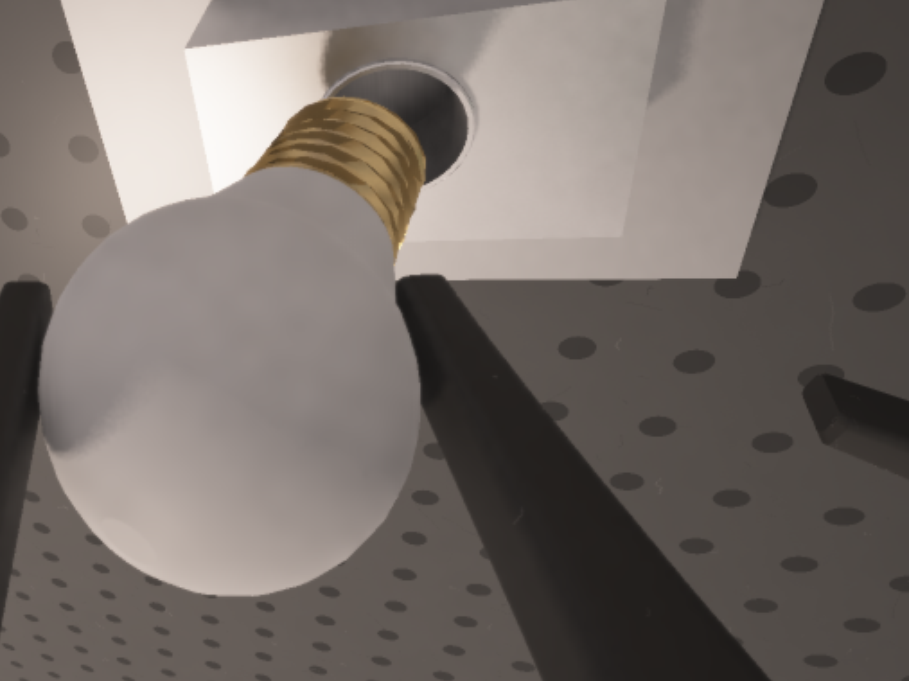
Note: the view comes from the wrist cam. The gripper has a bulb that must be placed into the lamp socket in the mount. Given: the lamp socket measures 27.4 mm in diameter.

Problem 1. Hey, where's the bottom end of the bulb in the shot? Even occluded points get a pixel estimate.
(349, 160)
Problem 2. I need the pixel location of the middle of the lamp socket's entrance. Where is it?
(390, 134)
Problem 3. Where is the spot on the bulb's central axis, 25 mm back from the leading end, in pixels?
(303, 240)
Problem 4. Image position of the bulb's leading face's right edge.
(421, 164)
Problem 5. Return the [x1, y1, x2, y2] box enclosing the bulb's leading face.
[285, 99, 420, 217]
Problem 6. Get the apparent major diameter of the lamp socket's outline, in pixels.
150
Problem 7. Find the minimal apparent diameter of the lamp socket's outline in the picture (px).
122
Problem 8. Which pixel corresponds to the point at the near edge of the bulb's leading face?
(345, 98)
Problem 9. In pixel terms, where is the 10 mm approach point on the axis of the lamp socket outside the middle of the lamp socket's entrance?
(394, 160)
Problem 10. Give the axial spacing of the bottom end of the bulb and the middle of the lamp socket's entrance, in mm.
15.7
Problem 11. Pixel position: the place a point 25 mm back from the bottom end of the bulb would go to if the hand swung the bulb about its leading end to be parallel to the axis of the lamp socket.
(351, 250)
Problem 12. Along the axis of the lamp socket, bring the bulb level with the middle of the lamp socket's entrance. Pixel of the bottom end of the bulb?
(349, 119)
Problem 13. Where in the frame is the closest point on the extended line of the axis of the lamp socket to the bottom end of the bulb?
(396, 177)
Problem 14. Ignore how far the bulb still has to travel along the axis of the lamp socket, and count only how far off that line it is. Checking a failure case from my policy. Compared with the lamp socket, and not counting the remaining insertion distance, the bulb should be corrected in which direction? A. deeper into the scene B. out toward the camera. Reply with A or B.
A
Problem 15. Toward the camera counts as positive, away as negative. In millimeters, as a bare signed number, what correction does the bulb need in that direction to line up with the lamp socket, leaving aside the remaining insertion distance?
-4.1
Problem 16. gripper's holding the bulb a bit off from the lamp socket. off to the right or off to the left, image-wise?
to the left
